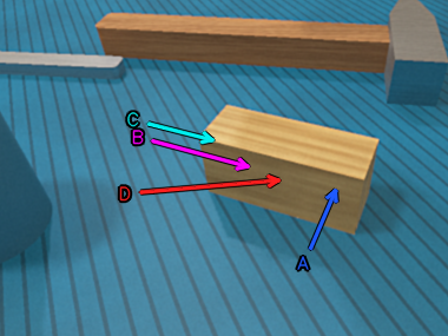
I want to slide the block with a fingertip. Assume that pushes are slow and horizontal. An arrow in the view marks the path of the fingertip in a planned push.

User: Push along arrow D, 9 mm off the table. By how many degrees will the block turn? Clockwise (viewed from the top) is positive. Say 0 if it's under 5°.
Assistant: 27
